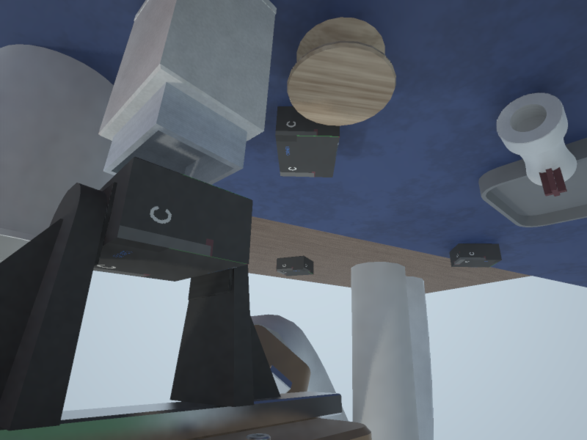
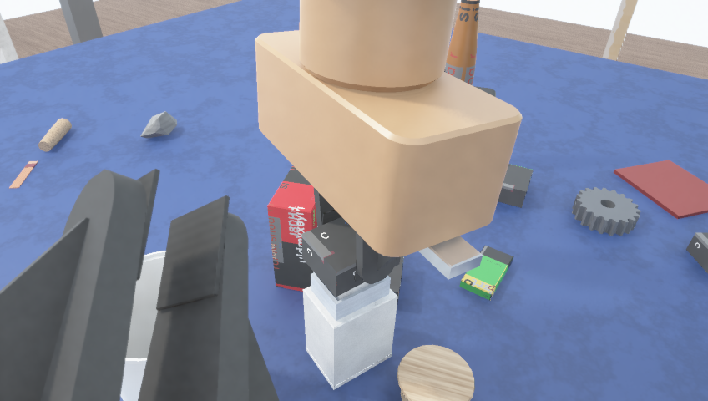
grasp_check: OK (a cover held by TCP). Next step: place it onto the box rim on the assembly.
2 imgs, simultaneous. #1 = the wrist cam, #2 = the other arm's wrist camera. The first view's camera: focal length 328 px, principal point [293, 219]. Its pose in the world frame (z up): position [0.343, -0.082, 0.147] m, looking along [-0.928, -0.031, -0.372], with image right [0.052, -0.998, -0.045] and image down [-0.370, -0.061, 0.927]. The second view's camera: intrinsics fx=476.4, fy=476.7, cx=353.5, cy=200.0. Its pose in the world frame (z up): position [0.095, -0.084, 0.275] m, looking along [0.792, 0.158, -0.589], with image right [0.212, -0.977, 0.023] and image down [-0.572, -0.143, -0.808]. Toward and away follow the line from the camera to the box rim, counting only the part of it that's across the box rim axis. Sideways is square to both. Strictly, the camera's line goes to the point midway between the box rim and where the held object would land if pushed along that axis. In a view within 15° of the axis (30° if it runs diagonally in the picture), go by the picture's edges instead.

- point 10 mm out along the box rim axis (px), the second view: [350, 261]

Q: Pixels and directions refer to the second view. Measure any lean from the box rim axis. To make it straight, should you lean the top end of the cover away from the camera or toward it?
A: away

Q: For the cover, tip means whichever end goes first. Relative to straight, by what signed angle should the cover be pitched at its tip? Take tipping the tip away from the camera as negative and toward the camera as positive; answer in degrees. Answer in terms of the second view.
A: +2°
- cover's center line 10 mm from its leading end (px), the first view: [158, 239]
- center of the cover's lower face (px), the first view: [164, 202]
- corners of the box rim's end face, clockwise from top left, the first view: [103, 171], [156, 123], [243, 168], [180, 200]
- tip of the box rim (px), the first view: [171, 169]
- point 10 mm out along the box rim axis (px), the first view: [164, 203]

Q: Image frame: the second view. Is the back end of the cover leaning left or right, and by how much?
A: Right, 2°
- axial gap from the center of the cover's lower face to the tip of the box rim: 9.9 mm
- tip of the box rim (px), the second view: [350, 276]
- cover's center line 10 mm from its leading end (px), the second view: [351, 247]
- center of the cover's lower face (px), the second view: [350, 261]
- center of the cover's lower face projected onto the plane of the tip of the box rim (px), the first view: [171, 170]

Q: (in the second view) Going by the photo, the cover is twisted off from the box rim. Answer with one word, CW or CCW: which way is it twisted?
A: CCW

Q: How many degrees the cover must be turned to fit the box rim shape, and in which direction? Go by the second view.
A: 2° clockwise

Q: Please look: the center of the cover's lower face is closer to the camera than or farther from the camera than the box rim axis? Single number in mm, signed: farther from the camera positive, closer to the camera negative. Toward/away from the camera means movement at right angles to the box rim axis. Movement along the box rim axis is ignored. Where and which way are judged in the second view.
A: -0.2
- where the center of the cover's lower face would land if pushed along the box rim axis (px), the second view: [350, 276]

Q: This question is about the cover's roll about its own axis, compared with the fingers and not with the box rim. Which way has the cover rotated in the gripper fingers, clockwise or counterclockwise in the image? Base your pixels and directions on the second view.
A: Counterclockwise

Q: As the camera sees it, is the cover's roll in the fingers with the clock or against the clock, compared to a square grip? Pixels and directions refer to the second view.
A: against the clock

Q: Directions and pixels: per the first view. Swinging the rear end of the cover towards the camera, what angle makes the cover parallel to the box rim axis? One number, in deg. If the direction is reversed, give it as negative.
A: 1

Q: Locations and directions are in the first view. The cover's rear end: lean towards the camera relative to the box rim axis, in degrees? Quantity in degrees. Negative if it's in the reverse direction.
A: -1
